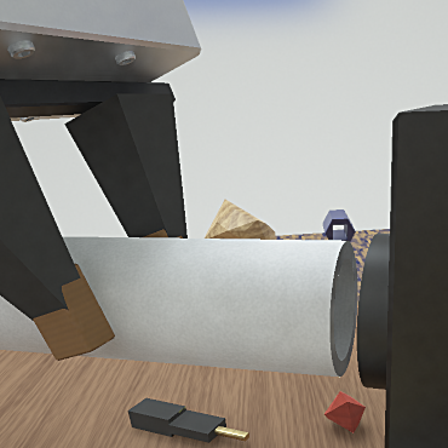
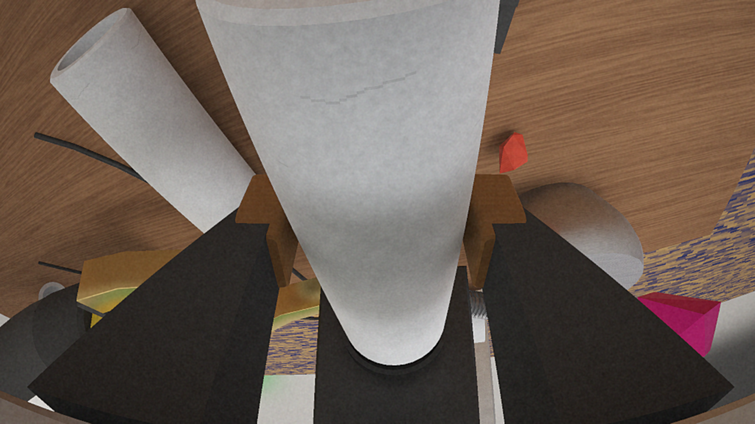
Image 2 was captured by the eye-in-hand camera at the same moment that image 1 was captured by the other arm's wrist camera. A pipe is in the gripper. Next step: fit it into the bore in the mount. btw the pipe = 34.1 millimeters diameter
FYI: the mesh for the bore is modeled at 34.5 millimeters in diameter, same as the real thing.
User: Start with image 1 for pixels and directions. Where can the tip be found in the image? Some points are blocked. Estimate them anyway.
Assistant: (345, 310)
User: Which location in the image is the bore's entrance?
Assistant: (373, 312)
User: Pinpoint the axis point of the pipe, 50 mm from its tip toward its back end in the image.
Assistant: (169, 301)
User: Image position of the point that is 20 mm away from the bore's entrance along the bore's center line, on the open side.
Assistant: (298, 307)
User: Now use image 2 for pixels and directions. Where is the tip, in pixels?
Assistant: (394, 316)
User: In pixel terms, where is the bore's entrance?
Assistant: (394, 322)
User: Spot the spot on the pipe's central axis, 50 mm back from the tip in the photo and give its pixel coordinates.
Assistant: (384, 244)
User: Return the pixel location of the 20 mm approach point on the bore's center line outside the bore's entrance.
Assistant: (394, 302)
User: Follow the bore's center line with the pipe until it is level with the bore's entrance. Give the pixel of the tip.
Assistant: (394, 322)
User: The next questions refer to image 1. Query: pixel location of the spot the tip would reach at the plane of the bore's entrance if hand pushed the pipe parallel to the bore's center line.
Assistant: (373, 312)
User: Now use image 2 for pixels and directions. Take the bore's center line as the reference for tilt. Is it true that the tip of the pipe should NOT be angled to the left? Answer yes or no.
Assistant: no
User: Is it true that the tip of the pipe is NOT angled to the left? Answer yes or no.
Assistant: yes
